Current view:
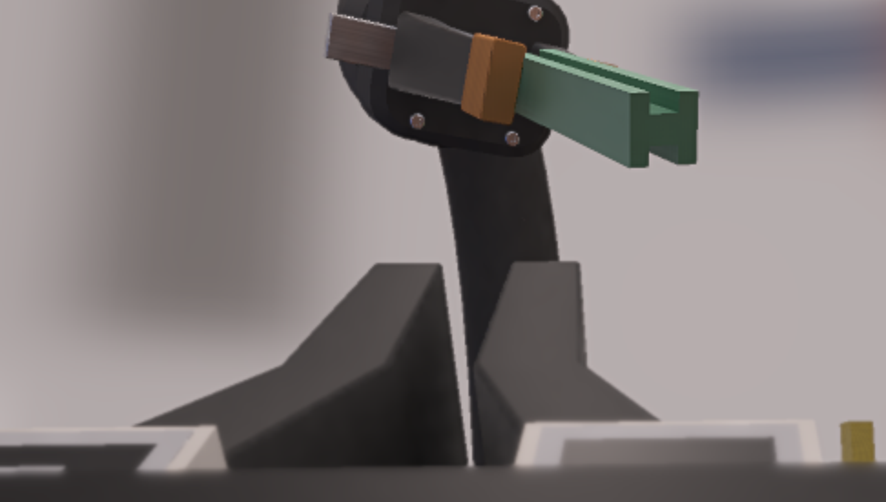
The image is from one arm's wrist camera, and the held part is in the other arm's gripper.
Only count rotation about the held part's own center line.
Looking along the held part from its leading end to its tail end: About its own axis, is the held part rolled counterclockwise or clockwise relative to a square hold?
Counterclockwise

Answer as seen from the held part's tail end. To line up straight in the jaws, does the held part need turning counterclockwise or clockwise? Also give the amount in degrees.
13° counterclockwise

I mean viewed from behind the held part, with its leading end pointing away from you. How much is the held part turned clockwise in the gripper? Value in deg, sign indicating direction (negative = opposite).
13

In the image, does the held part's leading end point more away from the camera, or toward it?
Toward

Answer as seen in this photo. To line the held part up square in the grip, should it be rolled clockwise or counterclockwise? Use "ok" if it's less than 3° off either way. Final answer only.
Clockwise
